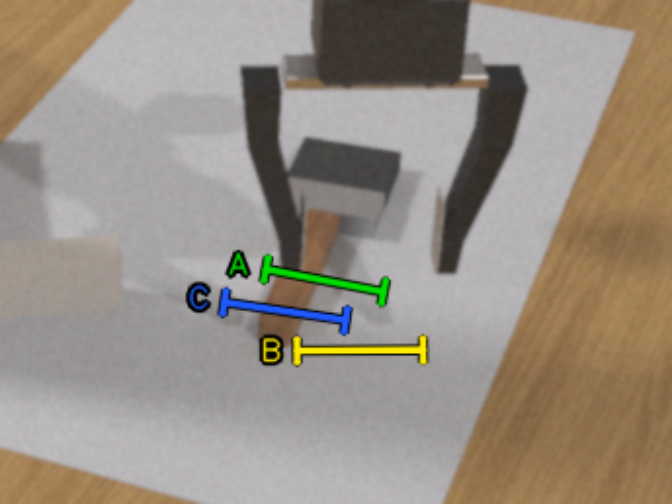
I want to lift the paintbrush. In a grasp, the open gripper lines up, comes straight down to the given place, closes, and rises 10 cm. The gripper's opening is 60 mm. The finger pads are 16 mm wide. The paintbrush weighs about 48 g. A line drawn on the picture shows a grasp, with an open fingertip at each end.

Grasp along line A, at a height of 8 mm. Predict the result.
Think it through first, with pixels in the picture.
Open fingertips: (266, 269) and (383, 291)
Way in: clear.
The fingers overlap it by 4 mm from their tips.
Width at the pads: 20 mm
Once gripped, the pads press on it head-on.
Weight: about 48 g
Center of mass: (324, 217), 56 mm horizontally from the middle of where it's gripped
The pads can hold that.
Answer: It's held firmly, and lifts cleanly.
